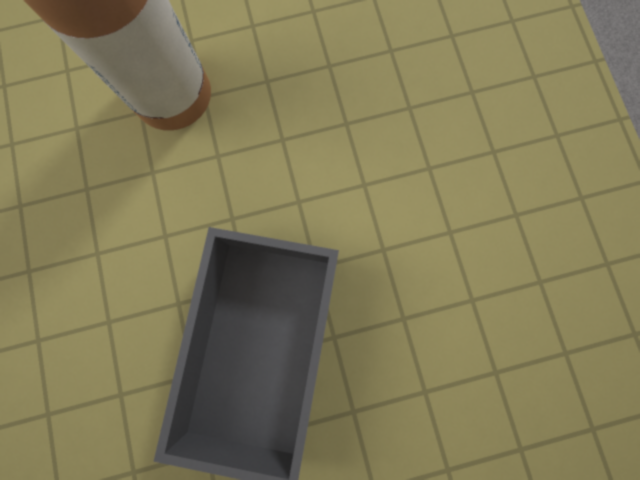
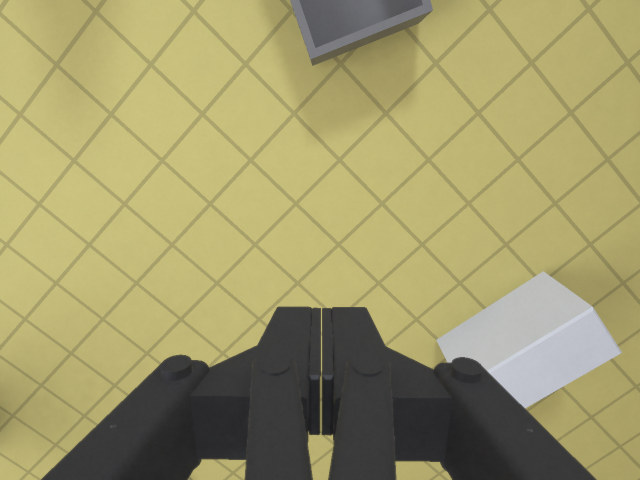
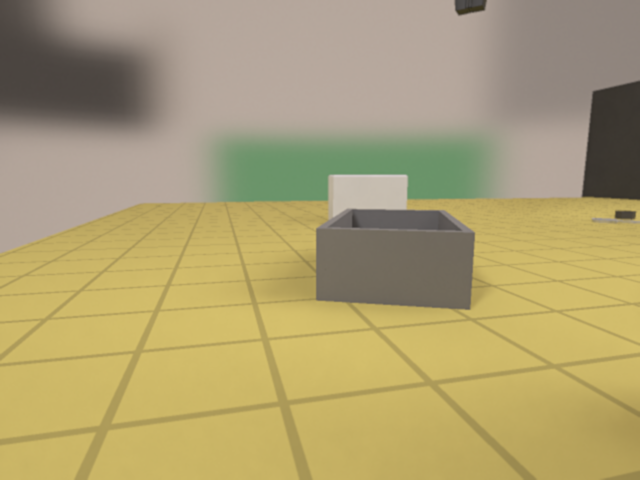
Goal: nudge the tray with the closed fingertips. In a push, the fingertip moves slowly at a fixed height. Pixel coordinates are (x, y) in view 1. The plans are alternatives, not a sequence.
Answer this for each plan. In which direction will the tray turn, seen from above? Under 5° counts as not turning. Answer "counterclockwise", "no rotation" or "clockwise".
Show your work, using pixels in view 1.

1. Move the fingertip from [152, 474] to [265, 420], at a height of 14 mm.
Center of mass: [257, 346]
Looking along the push, its line passes 34 mm right of the center of mass.
Pushing on the right turns it counterclockwise.
Answer: counterclockwise

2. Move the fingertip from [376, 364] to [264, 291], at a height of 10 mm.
Center of mass: [257, 346]
Looking along the push, its line passes 25 mm right of the center of mass.
Pushing on the right turns it counterclockwise.
Answer: counterclockwise
